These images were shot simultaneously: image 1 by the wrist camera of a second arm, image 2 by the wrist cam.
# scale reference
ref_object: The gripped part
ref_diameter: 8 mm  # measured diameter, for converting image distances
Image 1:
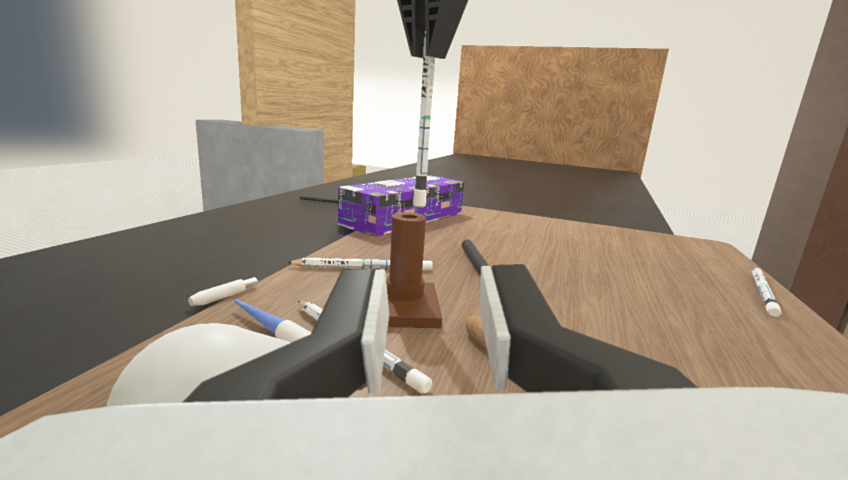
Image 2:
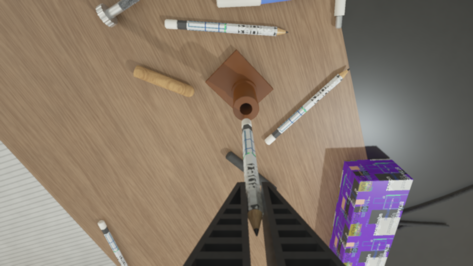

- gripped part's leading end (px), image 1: (419, 206)
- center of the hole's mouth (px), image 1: (409, 216)
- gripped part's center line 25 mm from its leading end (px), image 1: (421, 168)
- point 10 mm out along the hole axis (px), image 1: (410, 201)
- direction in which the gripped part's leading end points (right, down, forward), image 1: [-0.07, 0.95, 0.30]
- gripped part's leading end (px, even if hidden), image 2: (246, 122)
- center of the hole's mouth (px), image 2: (246, 109)
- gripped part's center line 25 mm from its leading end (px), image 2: (247, 135)
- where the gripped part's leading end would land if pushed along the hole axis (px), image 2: (246, 119)
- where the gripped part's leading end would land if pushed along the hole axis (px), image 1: (418, 214)

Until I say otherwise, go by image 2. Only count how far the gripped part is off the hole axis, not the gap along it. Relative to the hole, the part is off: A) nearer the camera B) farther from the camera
B

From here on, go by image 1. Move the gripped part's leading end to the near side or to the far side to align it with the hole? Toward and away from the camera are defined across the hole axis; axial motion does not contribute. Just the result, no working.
near side

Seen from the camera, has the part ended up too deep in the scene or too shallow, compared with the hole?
Too deep
